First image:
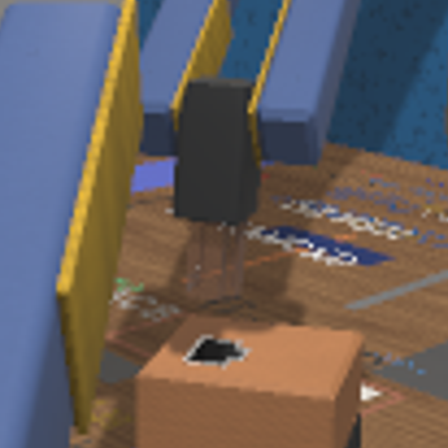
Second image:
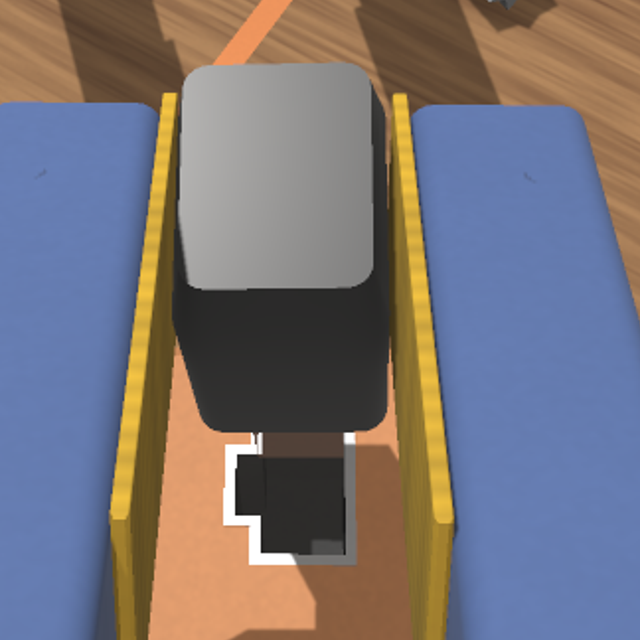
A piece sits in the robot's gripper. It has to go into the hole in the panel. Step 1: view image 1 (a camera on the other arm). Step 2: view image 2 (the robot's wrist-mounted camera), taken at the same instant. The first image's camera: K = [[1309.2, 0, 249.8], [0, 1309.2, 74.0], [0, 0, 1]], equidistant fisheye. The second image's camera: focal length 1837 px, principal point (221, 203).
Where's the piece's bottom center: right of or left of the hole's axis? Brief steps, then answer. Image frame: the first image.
Bottom at (210, 292), hole at (213, 351)
Gap along the axis ≈ 13.2 mm
Pushed straight in, it lands at (208, 357)
Its miss has a component of 4.3 px left
Scale that way ≈ 5.21 px/mm
Offset = 4.3 / 5.21 = 0.8 mm
Answer: Left

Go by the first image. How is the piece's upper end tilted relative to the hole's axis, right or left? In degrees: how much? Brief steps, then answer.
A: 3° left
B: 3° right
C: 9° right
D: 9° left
Bottom at (210, 292)
30 mm back along its center line: (221, 135)
If it were straight, that would be at (213, 137)
The difference has a component of 7.8 px right
At about 5.46 px/mm, that's 7.8 / 5.46 = 1.4 mm
Its upper end leans asin(1.4 / 30) = 3° that way, so its bottom points left
Answer: B

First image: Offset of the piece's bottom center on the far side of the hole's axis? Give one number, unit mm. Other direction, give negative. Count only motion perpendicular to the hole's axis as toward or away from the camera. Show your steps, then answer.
The first image: bottom at (210, 292), hole at (213, 351)
The second image: bottom at (301, 386), hole at (303, 485)
Let g be the gap along the axis, d the offset away from the first image's camera, and s the offset to the right in the first image
s ≈ -0.8 mm
In the first image it looks 11.1 mm out along the axis: 0.93 g + 0.37 d = 11.1
In the second image it looks 7.7 mm out along the axis: 0.34 g - 0.92 d - 0.22 s = 7.7
Solving: g = 13.2 mm, d = -3.3 mm
Answer: -3.3

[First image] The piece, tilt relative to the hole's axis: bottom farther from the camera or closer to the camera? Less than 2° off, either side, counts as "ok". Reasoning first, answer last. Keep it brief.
If it were straight, the piece would be seen about 71° from end-on
It's seen about 75° from end-on
Its upper end leans 75 - 71 = 4° farther from the camera, so its bottom points closer to the camera
Answer: Closer
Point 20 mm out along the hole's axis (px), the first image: (215, 253)
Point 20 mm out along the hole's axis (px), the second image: (300, 393)
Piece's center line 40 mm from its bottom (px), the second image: (275, 173)
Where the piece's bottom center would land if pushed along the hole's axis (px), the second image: (302, 446)
